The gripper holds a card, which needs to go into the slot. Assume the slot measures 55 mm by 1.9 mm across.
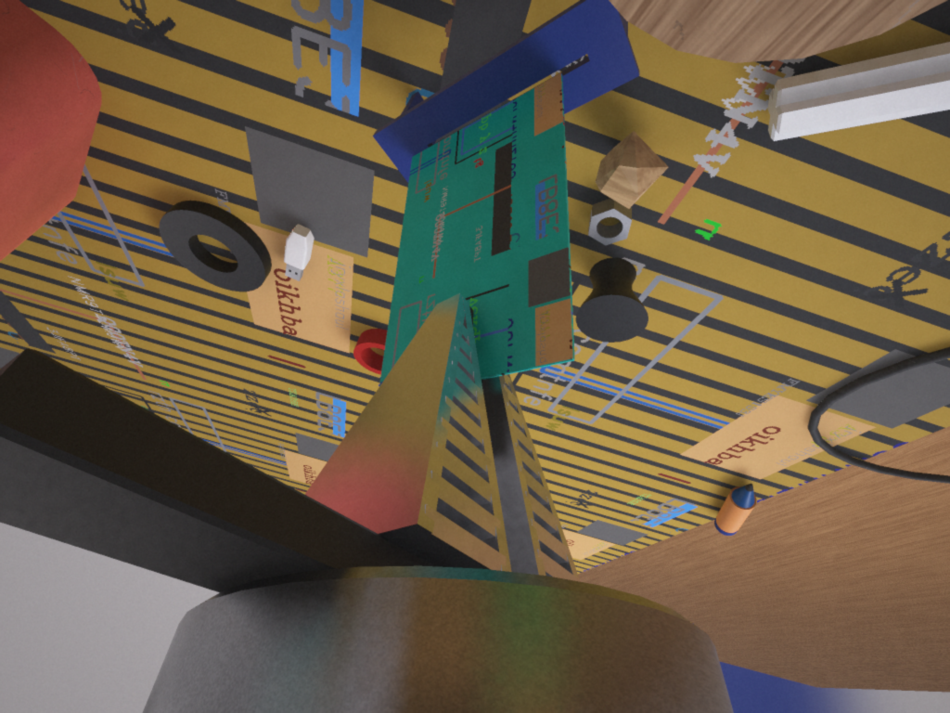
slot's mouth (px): [500, 107]
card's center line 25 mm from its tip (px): [476, 181]
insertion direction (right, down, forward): [0.19, -0.79, 0.59]
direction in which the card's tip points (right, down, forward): [0.05, -0.91, 0.41]
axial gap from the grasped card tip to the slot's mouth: 0.3 mm
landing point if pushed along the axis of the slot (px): [480, 119]
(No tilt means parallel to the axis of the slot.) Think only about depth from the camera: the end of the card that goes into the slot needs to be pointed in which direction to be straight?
Away from the camera
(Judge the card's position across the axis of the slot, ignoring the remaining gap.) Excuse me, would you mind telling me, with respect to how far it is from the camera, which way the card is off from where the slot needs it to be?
Too far from the camera
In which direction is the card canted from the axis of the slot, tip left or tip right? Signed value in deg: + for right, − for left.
-12
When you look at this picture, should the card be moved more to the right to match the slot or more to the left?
right
